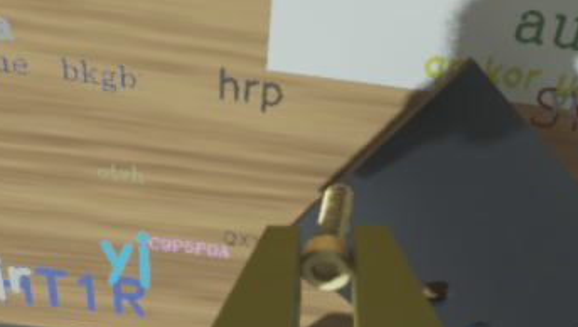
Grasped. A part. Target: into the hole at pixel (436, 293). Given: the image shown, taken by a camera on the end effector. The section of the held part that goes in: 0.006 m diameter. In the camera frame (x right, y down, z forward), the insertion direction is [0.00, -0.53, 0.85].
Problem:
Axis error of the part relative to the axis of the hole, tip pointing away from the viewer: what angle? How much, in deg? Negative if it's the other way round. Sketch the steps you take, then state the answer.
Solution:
Tip at [339, 196]
20 mm back along its center line: [328, 254]
If it were straight, that would be at [341, 242]
The difference has a component of 10.6 px away from the viewer
At about 4.9 px/mm, that's 10.6 / 4.9 = 2.2 mm
Its back end leans asin(2.2 / 20) = 6° that way, so its tip points toward the viewer
=> -6
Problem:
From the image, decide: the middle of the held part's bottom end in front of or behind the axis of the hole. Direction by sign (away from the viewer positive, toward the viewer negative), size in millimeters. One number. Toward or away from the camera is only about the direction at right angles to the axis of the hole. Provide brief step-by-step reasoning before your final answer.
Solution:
Tip at [339, 196], hole at [436, 293]
Gap along the axis ≈ 6.7 mm
Pushed straight in, it lands at [339, 183]
Its miss has a component of 126.2 px toward the viewer
Scale that way ≈ 3.82 px/mm
Offset = 126.2 / 3.82 = 33.0 mm
=> -33.0
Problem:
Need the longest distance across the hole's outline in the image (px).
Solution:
27 px
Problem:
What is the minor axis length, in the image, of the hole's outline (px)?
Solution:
22 px
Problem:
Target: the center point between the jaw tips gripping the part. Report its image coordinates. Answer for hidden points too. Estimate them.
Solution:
[326, 255]
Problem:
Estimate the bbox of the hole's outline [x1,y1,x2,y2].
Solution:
[423, 281, 450, 304]
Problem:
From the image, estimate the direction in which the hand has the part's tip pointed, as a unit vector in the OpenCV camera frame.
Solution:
[0.12, -0.64, 0.76]
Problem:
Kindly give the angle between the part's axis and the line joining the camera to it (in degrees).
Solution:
32 degrees
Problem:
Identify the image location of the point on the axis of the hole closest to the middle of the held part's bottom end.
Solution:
[441, 309]
